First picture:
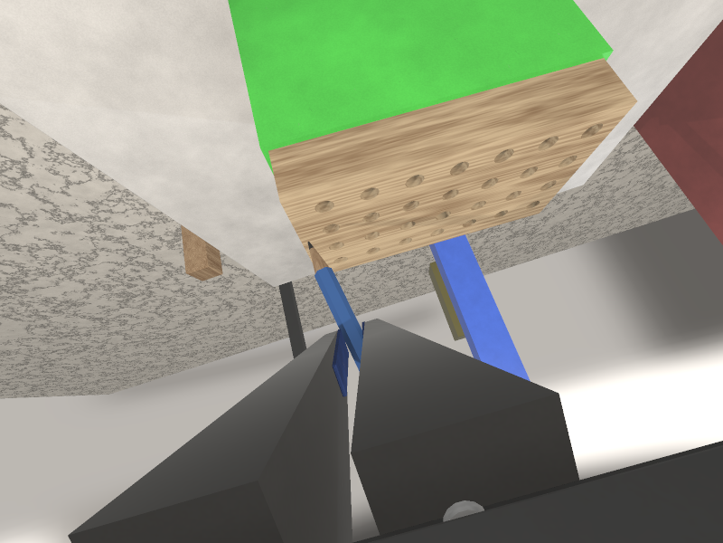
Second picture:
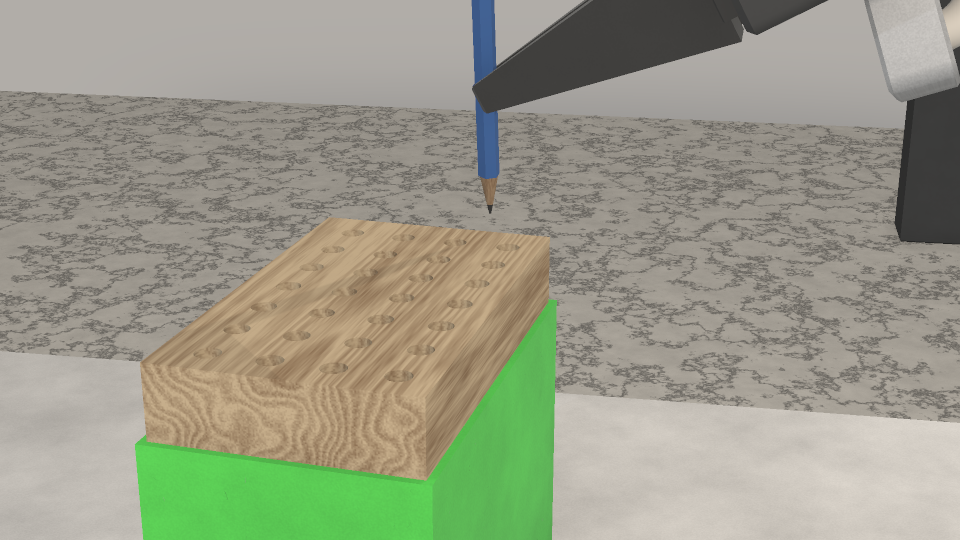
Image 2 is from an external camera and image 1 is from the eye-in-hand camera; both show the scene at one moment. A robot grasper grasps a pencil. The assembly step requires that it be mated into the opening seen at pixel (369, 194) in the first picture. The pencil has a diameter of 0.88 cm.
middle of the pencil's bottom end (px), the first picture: (308,241)
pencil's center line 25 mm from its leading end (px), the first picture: (329,285)
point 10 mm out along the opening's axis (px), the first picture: (375,211)
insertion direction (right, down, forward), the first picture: [-0.27, -0.90, 0.35]
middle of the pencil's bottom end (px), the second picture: (490,213)
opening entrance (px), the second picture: (492,264)
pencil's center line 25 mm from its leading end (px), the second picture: (488,157)
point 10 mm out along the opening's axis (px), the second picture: (493,240)
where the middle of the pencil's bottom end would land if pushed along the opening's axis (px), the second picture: (490,235)
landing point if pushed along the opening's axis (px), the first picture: (304,225)

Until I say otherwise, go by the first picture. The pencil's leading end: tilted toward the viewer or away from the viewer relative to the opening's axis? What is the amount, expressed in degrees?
away, 1°

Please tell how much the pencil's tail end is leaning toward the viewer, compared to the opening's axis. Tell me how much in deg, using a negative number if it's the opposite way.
1

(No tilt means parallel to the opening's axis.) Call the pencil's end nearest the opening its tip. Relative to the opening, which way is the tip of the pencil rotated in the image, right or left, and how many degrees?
Left, 10 degrees

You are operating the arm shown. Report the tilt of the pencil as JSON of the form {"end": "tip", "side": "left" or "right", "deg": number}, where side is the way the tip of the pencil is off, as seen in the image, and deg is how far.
{"end": "tip", "side": "left", "deg": 10}

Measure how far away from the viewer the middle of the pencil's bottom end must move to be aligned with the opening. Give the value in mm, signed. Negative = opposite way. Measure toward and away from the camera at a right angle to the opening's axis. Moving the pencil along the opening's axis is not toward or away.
-9.9

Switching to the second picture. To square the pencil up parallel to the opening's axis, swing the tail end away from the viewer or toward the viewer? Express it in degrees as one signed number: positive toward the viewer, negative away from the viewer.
-10
